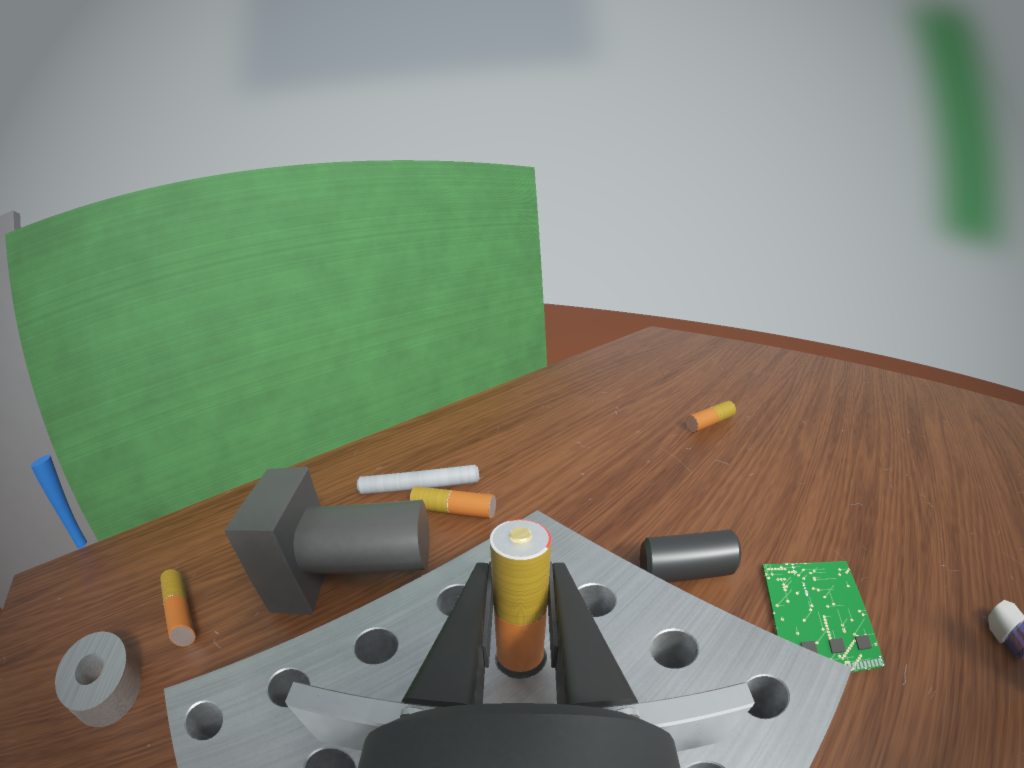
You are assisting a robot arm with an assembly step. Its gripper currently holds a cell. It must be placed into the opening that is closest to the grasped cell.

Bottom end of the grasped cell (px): x=520, y=653
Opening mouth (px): x=520, y=657
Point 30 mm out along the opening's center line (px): x=514, y=599
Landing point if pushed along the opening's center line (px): x=520, y=657
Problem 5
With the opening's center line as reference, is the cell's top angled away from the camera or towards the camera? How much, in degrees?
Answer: 0 degrees
